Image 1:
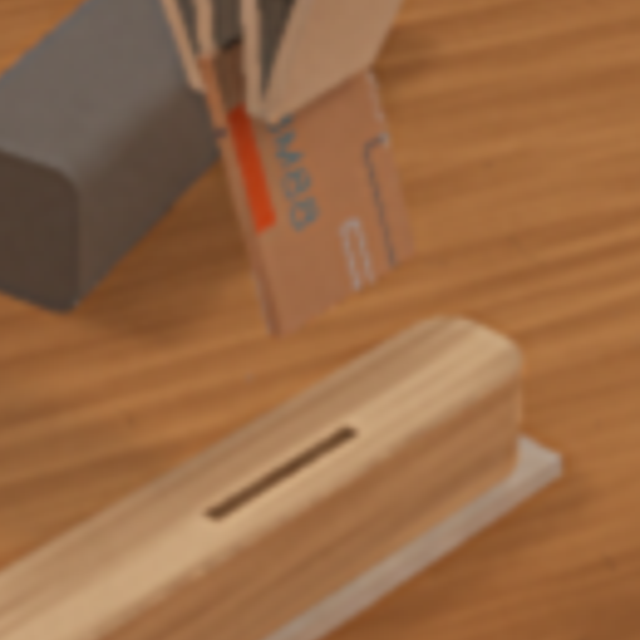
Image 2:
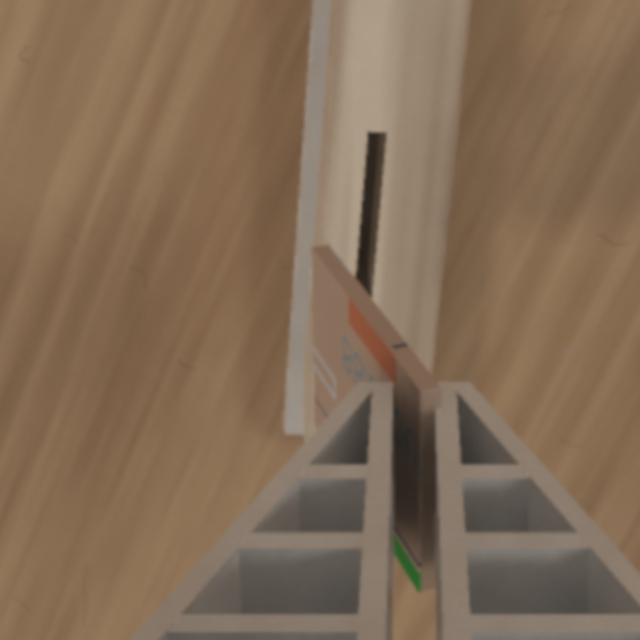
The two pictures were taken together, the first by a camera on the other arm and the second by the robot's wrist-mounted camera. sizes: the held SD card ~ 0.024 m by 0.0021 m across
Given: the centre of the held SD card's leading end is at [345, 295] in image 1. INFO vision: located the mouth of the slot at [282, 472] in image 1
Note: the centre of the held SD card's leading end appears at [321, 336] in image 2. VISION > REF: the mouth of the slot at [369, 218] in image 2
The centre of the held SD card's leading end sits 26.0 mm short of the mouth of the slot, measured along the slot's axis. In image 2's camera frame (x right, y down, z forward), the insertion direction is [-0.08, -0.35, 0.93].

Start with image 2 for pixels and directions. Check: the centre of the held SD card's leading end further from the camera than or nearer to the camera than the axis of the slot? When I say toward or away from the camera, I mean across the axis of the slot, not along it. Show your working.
Image 2: leading end at [321, 336], slot at [369, 218]
Image 1: leading end at [345, 295], slot at [282, 472]
Let g be the gap along the axis, d the offset away from image 2's camera, and s the offset to the right in image 2
s ≈ -7.1 mm
In image 2 it looks 12.9 mm out along the axis: 0.42 g + 0.91 d + 0.04 s = 12.9
In image 1 it looks 19.6 mm out along the axis: 0.8 g + 0.48 d + 0.35 s = 19.6
Solving: g = 26.2 mm, d = 2.4 mm
Answer: further

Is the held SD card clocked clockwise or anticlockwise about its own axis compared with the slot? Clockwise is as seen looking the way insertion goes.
anticlockwise

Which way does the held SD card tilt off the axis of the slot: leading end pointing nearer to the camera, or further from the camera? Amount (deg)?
3° nearer

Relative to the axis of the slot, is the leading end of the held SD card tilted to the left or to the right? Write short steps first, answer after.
Leading end at [321, 336]
30 mm back along its center line: [421, 482]
If it were straight, that would be at [327, 485]
The difference has a component of 94.8 px to the right
At about 10.08 px/mm, that's 94.8 / 10.08 = 9.4 mm
Its back end leans asin(9.4 / 30) = 18° that way, so its leading end points to the left
Answer: left
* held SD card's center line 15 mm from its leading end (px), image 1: [313, 168]
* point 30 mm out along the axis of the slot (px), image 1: [279, 254]
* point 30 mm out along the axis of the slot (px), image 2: [382, 329]
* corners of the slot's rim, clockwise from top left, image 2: [367, 131], [387, 132], [372, 302], [353, 301]
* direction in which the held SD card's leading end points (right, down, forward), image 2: [-0.39, -0.36, 0.85]
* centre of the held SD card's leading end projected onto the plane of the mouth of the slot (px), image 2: [317, 240]
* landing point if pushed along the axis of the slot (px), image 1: [344, 483]

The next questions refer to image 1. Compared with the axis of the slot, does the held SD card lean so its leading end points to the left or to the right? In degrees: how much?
13° right
